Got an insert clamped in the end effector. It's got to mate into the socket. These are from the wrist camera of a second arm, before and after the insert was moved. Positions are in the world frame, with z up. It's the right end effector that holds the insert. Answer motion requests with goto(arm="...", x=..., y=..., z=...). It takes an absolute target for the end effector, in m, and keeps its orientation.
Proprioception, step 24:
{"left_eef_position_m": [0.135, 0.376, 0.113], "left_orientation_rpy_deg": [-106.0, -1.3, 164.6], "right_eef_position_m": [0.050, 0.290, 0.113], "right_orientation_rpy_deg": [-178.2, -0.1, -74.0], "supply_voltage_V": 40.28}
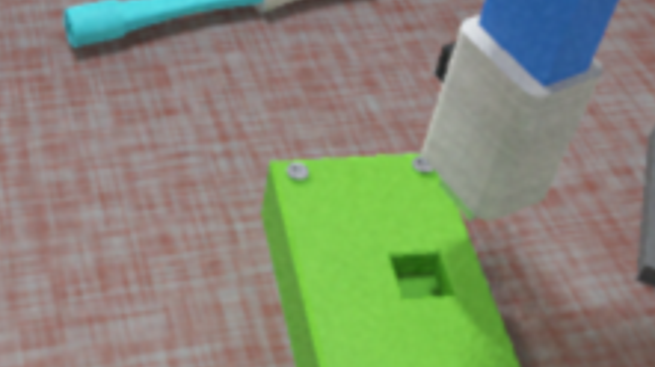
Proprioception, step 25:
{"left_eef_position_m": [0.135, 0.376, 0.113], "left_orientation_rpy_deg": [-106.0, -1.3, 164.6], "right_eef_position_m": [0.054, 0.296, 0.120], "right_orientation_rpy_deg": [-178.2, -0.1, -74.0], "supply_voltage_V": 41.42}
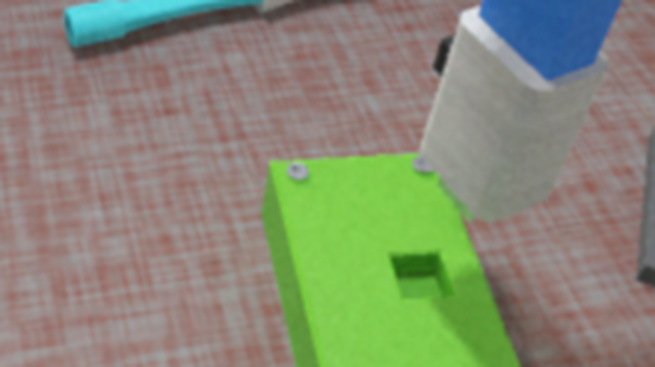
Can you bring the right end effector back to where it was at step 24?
goto(arm="right", x=0.050, y=0.290, z=0.113)
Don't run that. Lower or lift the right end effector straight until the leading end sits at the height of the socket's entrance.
goto(arm="right", x=0.054, y=0.296, z=0.091)
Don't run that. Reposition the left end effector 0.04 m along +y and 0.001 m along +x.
goto(arm="left", x=0.136, y=0.416, z=0.113)
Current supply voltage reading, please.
41.42 V
